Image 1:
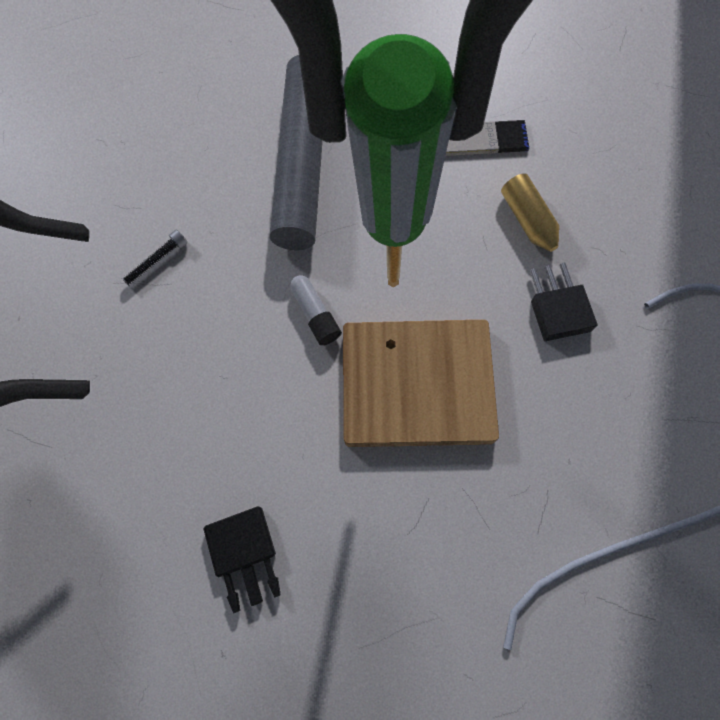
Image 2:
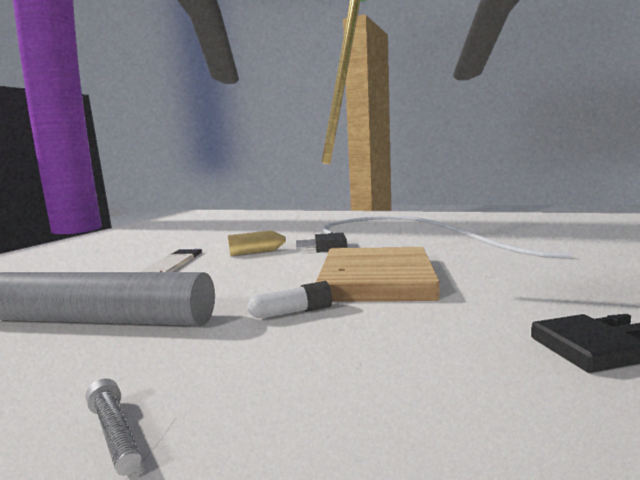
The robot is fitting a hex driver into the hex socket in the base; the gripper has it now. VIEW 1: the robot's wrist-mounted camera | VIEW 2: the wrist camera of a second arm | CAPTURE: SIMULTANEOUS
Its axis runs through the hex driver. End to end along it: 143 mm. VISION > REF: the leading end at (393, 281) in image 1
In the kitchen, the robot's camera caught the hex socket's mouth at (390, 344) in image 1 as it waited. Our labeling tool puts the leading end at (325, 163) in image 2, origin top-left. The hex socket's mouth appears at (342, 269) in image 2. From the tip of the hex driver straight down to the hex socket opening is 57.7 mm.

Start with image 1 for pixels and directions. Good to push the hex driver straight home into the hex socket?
No. Tilt the hex driver's back end 14 degrees away from the viewer, pivoting on its leading end. Move the hex driver 1 mm to the right and 6 mm toward the viewer. Then slide it straight in.
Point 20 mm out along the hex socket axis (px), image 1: (391, 329)
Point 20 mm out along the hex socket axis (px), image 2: (340, 234)
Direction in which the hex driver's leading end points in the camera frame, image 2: [-0.18, 0.95, 0.27]
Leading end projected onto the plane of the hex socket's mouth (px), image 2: (331, 269)
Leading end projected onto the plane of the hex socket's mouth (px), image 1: (390, 333)
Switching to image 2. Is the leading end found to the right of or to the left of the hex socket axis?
Left
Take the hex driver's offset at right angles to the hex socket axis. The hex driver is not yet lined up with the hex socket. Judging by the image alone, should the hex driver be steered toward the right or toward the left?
Toward the right
